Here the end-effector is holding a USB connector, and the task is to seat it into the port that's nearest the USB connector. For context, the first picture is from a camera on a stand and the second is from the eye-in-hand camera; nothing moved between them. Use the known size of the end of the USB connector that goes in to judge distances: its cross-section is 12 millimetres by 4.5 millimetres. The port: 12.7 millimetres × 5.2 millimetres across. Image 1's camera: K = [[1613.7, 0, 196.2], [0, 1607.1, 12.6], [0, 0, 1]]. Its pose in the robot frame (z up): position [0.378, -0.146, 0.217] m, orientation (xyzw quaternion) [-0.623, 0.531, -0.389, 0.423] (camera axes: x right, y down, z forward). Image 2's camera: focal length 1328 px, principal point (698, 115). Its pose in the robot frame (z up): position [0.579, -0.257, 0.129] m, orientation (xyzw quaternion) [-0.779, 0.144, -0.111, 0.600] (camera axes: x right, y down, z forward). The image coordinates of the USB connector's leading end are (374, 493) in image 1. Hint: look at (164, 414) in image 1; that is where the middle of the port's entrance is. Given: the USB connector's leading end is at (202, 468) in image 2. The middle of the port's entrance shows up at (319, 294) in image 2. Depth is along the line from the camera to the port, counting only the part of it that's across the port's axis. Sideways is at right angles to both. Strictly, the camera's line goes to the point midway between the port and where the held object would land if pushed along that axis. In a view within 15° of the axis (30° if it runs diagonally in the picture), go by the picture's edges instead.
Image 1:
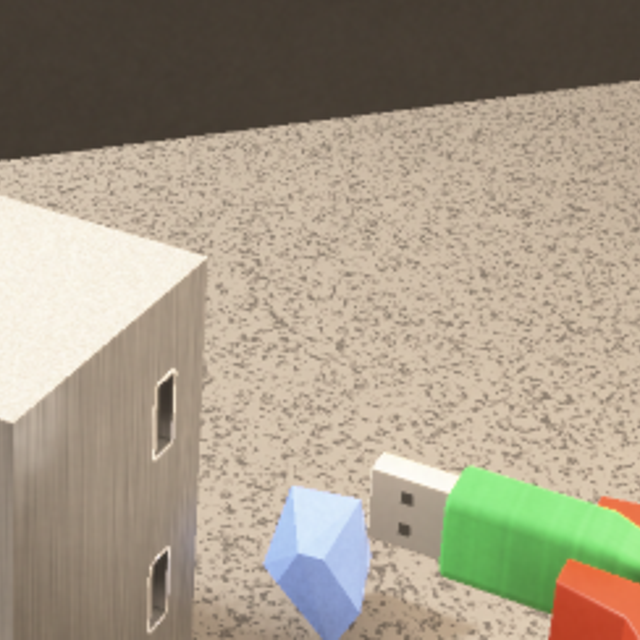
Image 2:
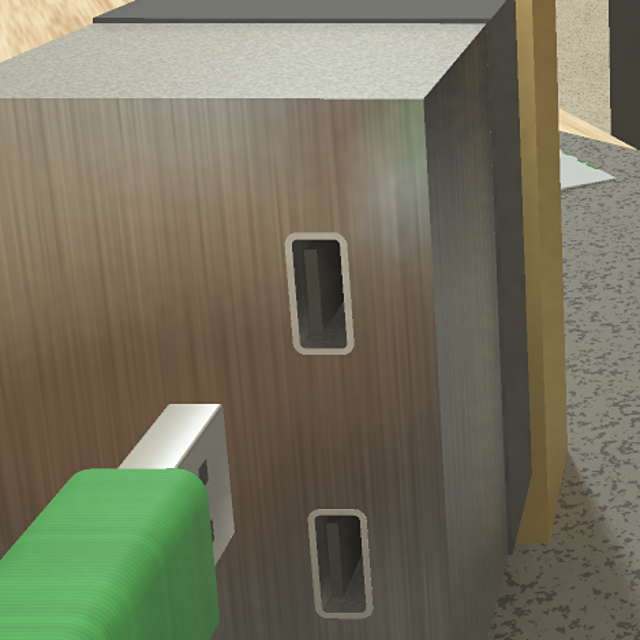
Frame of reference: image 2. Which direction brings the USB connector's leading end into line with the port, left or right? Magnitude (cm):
0.0 cm
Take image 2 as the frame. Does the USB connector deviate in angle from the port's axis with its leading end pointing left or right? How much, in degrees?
left, 1°
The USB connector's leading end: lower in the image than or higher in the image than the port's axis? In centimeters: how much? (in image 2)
lower, 0.1 cm
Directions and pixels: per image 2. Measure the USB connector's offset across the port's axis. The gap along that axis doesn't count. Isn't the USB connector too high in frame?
No
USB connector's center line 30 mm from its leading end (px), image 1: (578, 561)
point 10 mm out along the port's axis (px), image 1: (221, 434)
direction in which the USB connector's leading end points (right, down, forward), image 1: [-0.89, -0.18, 0.43]
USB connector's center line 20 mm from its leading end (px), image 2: (101, 617)
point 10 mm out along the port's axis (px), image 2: (292, 332)
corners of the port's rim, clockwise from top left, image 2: (291, 239), (339, 239), (347, 348), (300, 348)
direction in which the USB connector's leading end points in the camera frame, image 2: [-0.02, -0.25, 0.97]
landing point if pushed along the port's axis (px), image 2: (320, 302)
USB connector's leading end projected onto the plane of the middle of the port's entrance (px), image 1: (164, 419)
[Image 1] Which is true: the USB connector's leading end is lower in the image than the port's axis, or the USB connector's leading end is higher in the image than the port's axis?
lower
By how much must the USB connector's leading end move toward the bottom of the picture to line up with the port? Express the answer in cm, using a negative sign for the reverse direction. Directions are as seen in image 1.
-0.1
